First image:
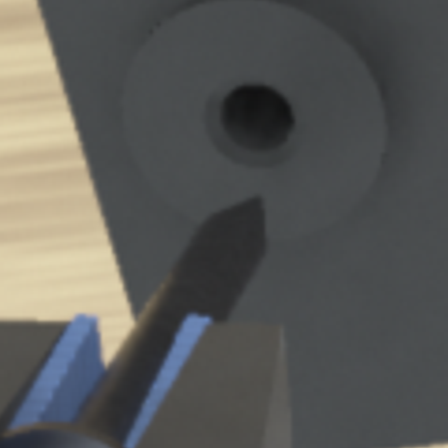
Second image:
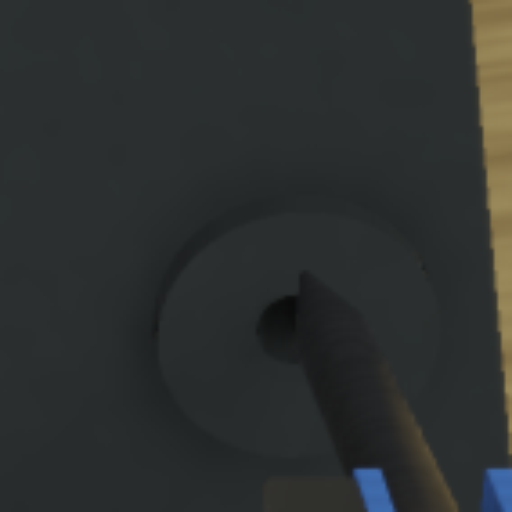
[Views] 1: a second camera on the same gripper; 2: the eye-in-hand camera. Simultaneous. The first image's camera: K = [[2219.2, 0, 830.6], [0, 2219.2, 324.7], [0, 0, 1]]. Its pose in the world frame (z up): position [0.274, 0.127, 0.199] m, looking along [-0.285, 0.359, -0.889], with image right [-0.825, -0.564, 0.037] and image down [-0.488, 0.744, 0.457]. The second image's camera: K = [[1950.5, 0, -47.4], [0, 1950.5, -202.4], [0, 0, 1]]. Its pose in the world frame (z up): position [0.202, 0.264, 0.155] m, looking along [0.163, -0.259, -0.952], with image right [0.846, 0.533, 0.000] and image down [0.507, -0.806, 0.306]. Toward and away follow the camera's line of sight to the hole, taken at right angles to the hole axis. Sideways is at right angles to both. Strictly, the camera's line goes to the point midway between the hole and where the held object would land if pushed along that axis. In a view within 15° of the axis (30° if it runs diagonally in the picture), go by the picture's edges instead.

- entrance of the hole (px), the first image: (254, 122)
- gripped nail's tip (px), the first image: (258, 200)
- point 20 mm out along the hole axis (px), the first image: (202, 223)
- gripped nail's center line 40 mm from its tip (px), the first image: (105, 442)
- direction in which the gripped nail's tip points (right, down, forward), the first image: [0.03, -0.46, 0.89]
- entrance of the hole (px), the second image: (298, 337)
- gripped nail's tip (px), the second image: (305, 275)
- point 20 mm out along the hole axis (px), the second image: (349, 510)
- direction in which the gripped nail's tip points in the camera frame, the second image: [-0.06, -0.30, 0.95]
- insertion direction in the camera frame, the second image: [0.00, -0.31, 0.95]
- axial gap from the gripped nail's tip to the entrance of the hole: 1.5 mm
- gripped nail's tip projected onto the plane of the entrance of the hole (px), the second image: (301, 264)
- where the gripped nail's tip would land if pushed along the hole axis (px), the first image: (261, 192)
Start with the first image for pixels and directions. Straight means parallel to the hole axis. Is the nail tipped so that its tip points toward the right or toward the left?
Its tip points toward the right.
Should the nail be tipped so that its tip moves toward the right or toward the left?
Its tip should move toward the left.
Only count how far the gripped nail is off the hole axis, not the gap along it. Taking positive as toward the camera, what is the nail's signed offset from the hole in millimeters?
-5.5 mm
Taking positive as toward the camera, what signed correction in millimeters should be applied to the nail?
+5.5 mm
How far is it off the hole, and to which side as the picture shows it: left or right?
3.0 mm to the right
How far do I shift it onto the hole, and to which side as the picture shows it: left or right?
3.0 mm to the left
